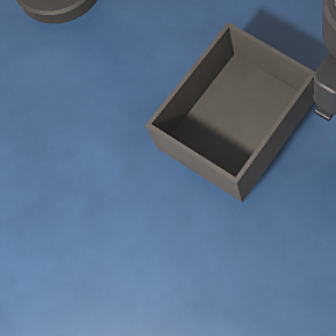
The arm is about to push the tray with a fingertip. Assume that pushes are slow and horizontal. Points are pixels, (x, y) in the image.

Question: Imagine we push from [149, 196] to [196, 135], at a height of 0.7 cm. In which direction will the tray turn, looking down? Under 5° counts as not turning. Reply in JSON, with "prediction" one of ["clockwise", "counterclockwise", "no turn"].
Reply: {"prediction": "clockwise"}
